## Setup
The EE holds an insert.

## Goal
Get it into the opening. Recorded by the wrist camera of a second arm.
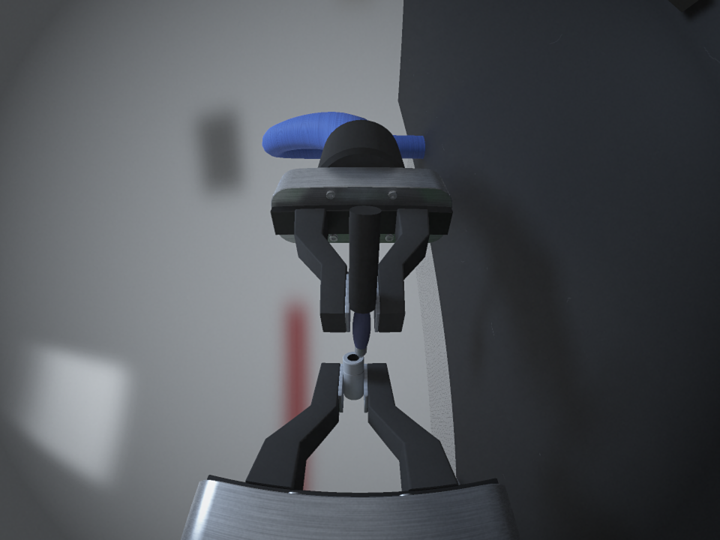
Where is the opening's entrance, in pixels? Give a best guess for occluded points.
(353, 357)

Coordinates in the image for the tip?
(360, 355)

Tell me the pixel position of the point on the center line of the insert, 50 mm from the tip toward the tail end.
(364, 256)

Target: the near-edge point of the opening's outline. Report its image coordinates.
(353, 361)

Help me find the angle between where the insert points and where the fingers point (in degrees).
74°

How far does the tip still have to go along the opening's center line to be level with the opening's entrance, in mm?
2 mm

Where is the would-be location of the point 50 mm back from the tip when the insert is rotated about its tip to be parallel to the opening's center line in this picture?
(360, 249)

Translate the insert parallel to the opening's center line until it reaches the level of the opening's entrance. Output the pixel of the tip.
(360, 358)

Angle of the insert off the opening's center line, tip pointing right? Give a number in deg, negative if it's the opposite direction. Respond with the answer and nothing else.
-1

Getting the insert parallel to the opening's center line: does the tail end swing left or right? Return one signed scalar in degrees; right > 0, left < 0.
-1

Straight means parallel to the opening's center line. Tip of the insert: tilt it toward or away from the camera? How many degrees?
Toward, 8°

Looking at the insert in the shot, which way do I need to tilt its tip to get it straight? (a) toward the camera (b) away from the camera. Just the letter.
a

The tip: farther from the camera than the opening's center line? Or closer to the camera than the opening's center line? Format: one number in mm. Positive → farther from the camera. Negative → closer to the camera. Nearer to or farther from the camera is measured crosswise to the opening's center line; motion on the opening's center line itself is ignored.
-1
